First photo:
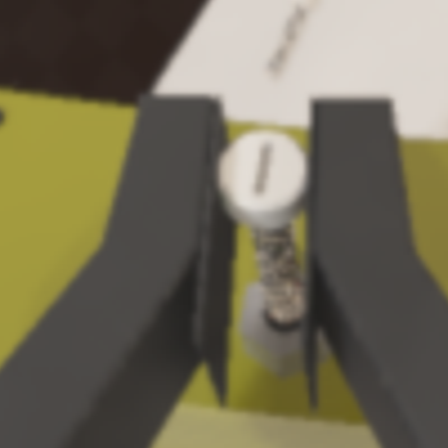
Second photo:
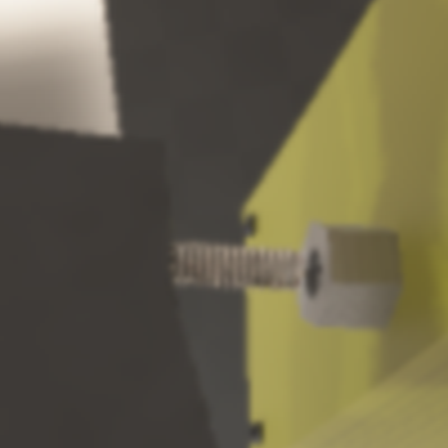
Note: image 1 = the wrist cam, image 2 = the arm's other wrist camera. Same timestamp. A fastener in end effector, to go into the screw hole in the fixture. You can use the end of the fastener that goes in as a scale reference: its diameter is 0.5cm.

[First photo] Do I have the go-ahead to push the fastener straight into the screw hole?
Yes. It's lined up and straight, so push it straight in.
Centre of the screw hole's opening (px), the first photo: [285, 312]
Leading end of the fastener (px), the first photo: [285, 305]
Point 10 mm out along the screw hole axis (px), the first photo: [279, 282]
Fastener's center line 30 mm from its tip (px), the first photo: [268, 198]
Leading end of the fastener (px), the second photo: [296, 270]
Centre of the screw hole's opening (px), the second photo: [313, 273]
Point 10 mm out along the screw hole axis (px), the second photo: [227, 269]
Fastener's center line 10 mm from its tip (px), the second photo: [210, 265]
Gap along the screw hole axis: 2 mm
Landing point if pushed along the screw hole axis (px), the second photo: [313, 271]
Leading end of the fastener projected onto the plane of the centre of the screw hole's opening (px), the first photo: [286, 311]
